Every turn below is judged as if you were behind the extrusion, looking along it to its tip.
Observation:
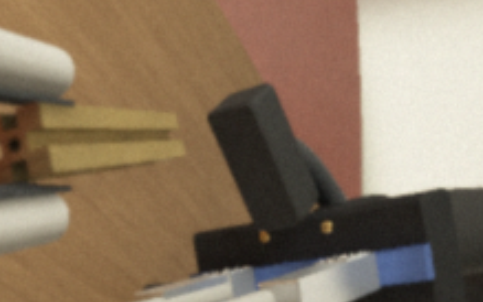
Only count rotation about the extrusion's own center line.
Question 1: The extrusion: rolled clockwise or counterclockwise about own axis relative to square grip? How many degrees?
16° counterclockwise
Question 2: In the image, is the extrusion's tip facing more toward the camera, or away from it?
Away
